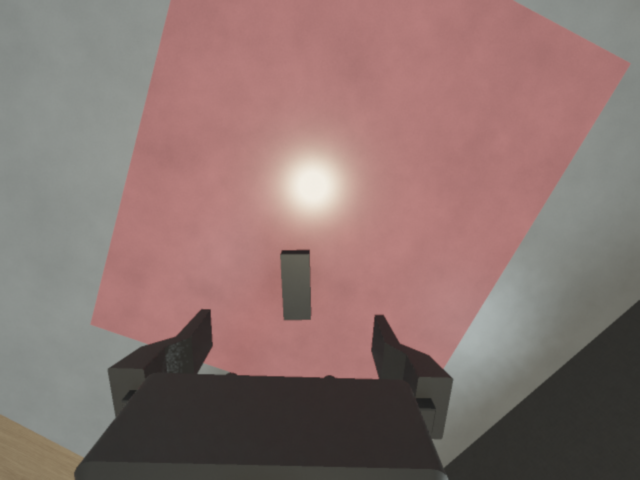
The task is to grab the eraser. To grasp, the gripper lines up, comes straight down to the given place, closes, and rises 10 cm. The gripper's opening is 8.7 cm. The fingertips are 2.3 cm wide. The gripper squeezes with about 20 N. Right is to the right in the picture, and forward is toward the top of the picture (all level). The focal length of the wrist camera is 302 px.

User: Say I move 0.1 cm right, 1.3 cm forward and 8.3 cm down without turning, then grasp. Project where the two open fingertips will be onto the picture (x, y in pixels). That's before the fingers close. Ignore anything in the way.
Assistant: (247, 256) and (356, 260)

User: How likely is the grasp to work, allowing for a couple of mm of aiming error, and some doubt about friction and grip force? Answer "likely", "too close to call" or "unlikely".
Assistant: likely

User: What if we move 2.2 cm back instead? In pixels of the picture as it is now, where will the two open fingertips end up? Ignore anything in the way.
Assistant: (215, 362) and (370, 367)

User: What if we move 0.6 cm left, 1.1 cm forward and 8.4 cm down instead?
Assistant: (238, 258) and (347, 262)

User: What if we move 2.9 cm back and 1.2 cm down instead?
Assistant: (223, 360) and (366, 364)

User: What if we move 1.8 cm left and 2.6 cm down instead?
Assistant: (197, 305) and (336, 309)
